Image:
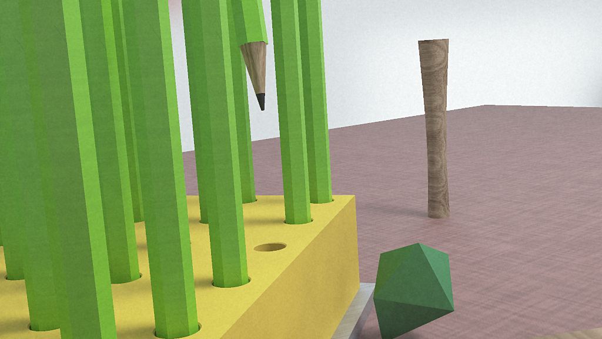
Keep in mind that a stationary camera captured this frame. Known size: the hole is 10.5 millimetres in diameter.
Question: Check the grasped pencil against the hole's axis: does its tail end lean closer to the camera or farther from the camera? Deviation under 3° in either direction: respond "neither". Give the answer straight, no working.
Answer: farther
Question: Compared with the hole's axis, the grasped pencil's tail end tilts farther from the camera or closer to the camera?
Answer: farther
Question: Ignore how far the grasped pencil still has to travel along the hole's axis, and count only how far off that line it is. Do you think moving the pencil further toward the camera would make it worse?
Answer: Yes
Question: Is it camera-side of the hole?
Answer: Yes.
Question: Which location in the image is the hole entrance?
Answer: [269, 246]
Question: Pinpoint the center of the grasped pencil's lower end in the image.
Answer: [262, 110]
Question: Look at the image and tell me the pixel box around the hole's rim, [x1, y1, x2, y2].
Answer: [253, 242, 285, 251]
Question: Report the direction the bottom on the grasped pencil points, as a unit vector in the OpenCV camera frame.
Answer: [0.15, 0.99, -0.06]
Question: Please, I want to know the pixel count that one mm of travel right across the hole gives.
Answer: 3.1
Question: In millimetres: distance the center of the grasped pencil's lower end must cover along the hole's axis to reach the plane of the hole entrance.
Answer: 44.1 mm
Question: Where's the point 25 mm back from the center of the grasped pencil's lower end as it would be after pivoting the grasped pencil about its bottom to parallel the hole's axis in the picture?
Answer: [256, 26]
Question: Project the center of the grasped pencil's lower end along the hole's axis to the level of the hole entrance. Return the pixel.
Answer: [273, 250]
